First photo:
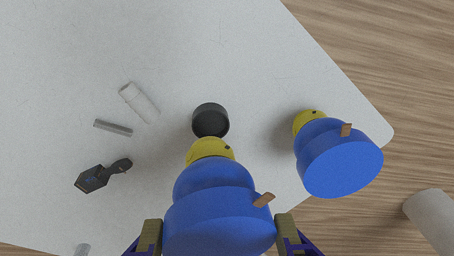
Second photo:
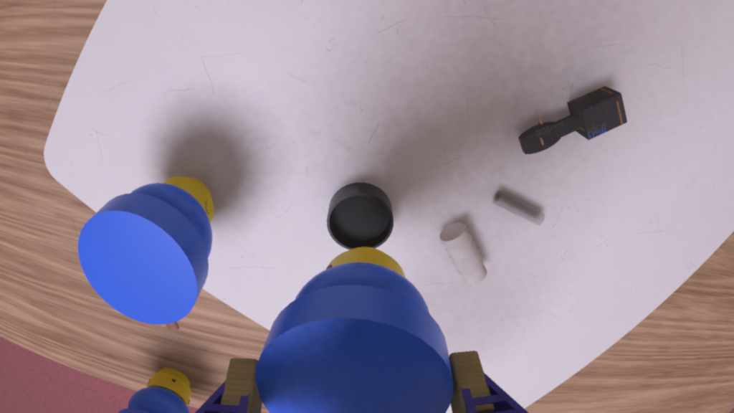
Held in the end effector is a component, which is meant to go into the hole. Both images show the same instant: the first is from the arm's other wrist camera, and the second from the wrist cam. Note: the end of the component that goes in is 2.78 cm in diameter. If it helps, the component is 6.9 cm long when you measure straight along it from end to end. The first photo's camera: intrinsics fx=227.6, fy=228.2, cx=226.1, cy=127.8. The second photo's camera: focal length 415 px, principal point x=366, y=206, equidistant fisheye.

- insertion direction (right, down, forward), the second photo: [-0.01, -0.46, 0.89]

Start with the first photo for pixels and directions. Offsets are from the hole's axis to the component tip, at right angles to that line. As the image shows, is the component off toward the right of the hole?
No
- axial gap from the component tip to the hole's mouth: 36 mm
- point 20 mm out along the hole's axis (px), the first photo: x=211, y=140
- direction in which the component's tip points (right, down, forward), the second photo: [0.05, -0.37, 0.93]
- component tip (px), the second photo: x=365, y=274
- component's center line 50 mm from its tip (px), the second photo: x=357, y=353
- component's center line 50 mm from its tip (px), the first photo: x=217, y=212
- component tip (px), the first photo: x=208, y=149

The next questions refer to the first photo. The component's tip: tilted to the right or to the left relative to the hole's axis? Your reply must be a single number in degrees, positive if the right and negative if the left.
-3

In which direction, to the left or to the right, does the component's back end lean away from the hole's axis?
right

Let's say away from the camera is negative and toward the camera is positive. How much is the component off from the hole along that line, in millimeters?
+4 mm

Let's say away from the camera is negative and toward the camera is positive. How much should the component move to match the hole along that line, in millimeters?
-4 mm

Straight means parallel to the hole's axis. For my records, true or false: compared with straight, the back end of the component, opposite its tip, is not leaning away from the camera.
False
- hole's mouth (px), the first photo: x=210, y=126
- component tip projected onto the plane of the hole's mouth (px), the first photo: x=207, y=122
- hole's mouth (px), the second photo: x=360, y=223
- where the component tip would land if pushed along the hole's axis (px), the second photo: x=365, y=231
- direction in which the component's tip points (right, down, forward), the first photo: [-0.15, -0.64, 0.75]
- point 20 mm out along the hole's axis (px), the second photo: x=359, y=245

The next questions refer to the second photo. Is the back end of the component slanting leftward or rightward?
It slants leftward.

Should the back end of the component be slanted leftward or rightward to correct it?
It should be slanted rightward.
